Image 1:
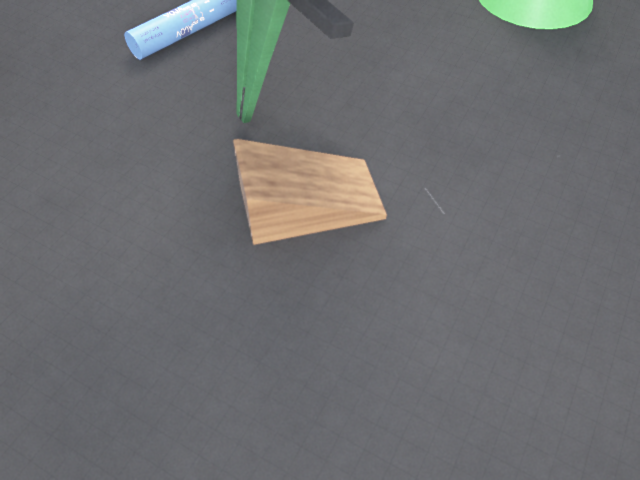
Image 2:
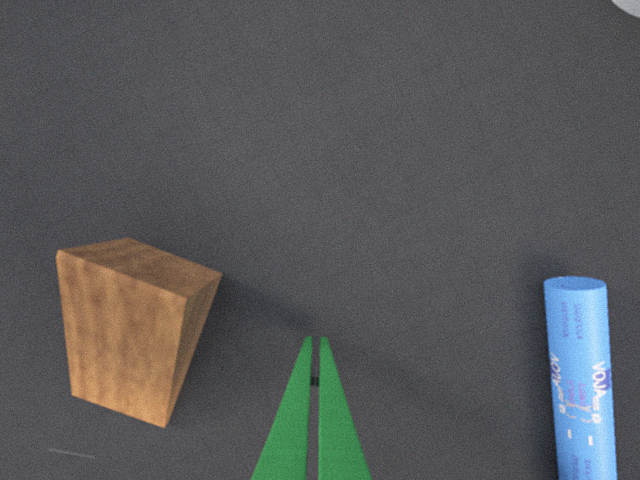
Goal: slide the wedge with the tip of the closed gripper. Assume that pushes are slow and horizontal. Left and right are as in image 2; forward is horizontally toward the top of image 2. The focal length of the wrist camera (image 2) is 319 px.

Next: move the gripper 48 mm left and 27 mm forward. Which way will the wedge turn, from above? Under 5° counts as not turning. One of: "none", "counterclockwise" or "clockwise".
counterclockwise
